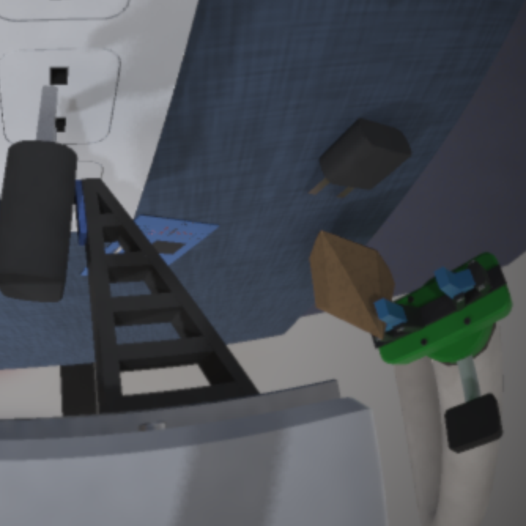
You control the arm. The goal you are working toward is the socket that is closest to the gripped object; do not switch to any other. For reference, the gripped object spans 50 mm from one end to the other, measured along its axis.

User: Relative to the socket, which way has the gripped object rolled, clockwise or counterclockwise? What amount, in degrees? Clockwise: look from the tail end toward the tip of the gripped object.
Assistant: 0°
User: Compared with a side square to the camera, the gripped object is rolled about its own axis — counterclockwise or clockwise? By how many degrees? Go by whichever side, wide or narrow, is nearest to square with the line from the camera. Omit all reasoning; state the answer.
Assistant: counterclockwise, 3°
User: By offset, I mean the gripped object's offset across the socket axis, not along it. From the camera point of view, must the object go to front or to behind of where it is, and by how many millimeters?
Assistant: To behind, 4 mm
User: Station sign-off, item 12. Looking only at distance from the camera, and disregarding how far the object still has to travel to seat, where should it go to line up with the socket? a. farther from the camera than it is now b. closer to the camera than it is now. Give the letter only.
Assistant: a
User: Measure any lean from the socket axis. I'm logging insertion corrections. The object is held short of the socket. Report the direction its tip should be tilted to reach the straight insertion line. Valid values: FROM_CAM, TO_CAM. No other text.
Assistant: FROM_CAM
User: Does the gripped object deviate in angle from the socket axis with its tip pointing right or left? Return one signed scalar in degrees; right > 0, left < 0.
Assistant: 9
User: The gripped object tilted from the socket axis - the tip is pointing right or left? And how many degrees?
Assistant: right, 9°
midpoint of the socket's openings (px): (58, 102)
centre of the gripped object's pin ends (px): (50, 113)
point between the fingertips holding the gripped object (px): (36, 188)
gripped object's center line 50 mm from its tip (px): (29, 288)
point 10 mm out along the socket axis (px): (60, 127)
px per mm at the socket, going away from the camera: 2.2
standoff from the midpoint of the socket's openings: 8 mm
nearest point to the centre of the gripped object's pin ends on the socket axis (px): (60, 122)
